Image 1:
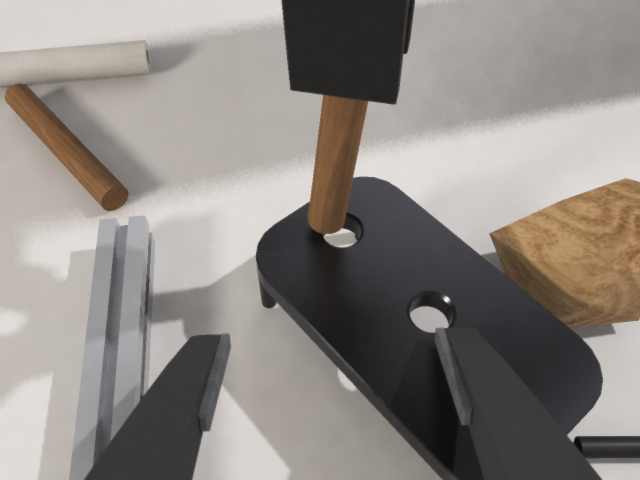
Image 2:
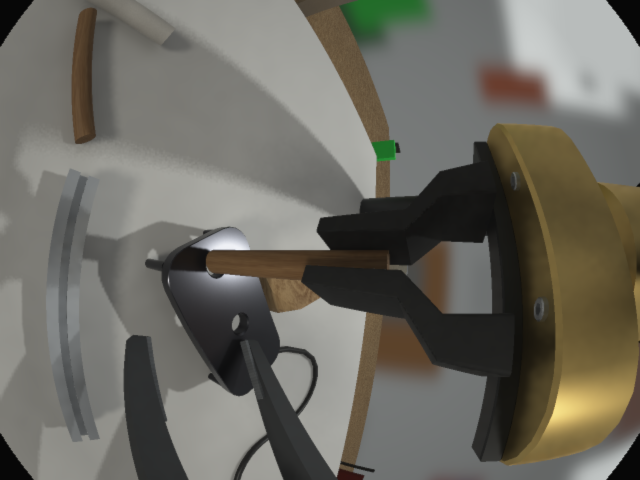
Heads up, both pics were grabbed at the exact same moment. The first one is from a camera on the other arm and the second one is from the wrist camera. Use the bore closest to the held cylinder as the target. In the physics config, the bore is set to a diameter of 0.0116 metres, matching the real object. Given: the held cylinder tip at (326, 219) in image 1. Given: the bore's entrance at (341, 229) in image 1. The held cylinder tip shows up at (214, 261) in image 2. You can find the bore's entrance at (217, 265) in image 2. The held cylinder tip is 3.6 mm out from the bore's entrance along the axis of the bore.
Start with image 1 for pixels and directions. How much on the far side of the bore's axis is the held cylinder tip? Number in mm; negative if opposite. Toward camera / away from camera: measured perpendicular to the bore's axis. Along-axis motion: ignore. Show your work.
Image 1: tip at (326, 219), bore at (341, 229)
Image 2: tip at (214, 261), bore at (217, 265)
Let g be the gap along the axis, d the offset away from image 1's camera, and s the offset to the right in image 1
s ≈ -4.7 mm
In image 1 it looks 2.6 mm out along the axis: 0.6 g + 0.8 d + 0.02 s = 2.6
In image 2 it looks -1.5 mm across the axis (down is positive): -0.98 d + 0.2 s = -1.5
Solving: g = 3.7 mm, d = 0.6 mm
Final answer: 0.6
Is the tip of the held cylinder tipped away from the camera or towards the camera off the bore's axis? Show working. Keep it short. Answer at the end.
If it were straight, the held cylinder would be seen about 38° from end-on
It's seen about 41° from end-on
Its rear end leans 41 - 38 = 3° away from the camera, so its tip points towards the camera
Final answer: towards
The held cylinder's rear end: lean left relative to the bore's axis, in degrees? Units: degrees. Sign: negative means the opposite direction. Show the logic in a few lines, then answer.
Tip at (326, 219)
30 mm back along its center line: (338, 143)
If it were straight, that would be at (327, 146)
The difference has a component of 10.3 px right
At about 3.96 px/mm, that's 10.3 / 3.96 = 2.6 mm
Its rear end leans asin(2.6 / 30) = 5° that way, so its tip points left
Final answer: -5
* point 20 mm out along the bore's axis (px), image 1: (344, 184)
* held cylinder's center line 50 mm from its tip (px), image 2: (316, 265)
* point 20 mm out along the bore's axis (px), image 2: (245, 268)
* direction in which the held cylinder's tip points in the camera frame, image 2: [-0.93, 0.02, 0.36]
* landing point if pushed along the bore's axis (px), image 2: (210, 260)
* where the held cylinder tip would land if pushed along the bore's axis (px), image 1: (325, 227)
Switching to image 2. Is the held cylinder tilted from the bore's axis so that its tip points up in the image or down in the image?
down
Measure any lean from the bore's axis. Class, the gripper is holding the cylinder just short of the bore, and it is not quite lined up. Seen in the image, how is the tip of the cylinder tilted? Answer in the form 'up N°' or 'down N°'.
down 2°
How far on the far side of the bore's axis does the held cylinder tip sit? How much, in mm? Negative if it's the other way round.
-4.5
